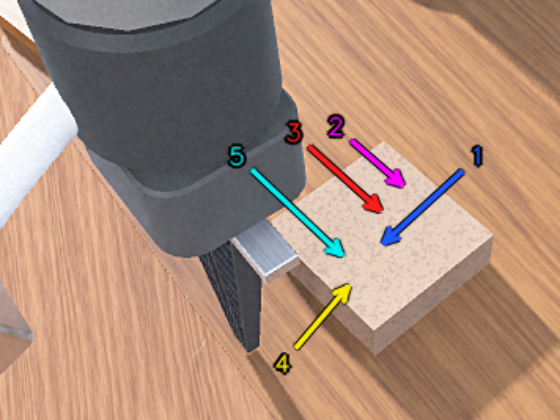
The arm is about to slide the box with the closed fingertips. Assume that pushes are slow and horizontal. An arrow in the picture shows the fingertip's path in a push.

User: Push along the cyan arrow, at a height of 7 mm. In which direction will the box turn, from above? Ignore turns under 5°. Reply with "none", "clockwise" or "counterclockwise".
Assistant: counterclockwise
